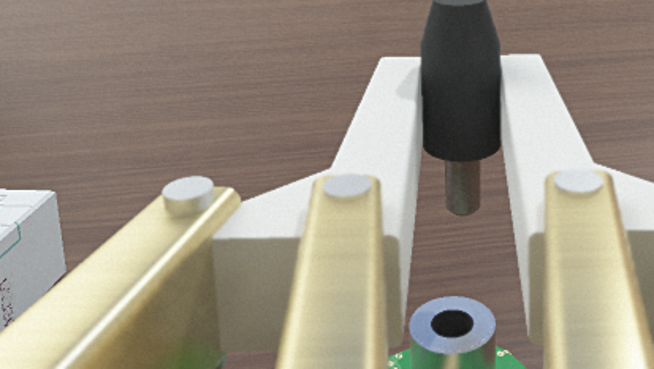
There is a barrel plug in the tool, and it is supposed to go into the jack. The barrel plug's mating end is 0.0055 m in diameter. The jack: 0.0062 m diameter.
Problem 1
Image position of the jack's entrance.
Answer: [452, 323]

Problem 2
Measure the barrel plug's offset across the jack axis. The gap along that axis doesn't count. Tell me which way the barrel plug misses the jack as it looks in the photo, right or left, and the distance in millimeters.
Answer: Right, 2.0 millimeters

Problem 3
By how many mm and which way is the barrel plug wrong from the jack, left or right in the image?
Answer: 2.0 mm right

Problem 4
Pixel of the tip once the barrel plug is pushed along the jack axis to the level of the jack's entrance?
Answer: [464, 275]

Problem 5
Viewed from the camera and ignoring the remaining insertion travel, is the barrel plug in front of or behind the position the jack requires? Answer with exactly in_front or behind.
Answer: behind

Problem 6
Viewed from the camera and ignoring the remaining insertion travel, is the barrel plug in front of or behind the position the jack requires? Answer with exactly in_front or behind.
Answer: behind

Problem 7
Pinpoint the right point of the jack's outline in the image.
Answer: [473, 323]

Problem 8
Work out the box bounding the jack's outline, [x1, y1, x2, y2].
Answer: [430, 309, 473, 338]

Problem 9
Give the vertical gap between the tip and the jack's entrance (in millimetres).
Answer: 11.4 mm

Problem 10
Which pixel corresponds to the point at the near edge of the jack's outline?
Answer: [452, 338]

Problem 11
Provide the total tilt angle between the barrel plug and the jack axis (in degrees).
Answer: 0°
